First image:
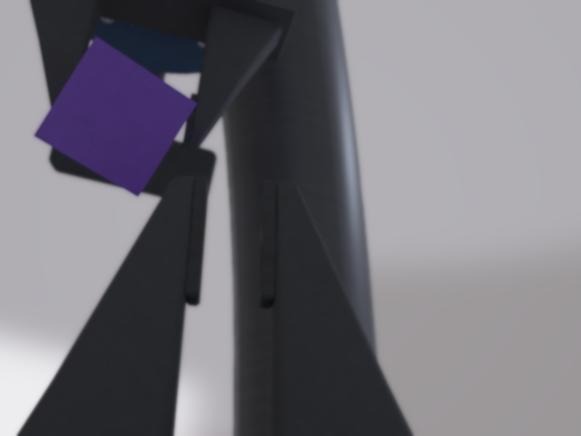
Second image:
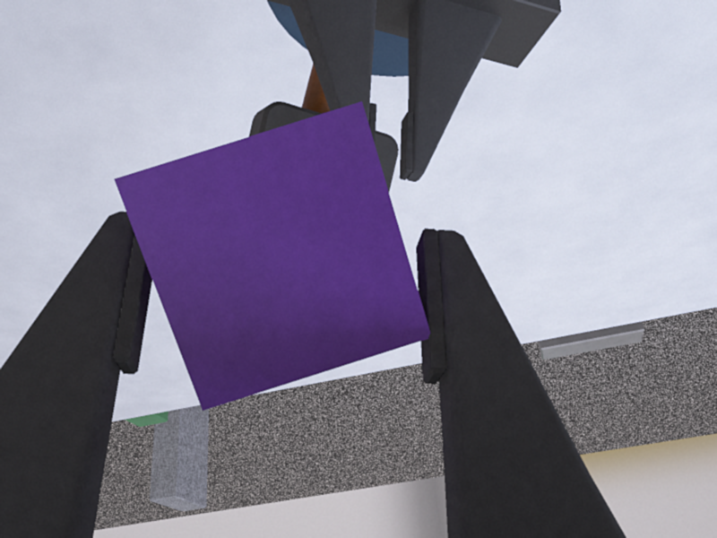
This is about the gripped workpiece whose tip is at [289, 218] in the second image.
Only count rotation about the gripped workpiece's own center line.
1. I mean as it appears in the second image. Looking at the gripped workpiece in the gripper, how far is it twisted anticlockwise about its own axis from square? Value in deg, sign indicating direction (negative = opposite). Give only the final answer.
21
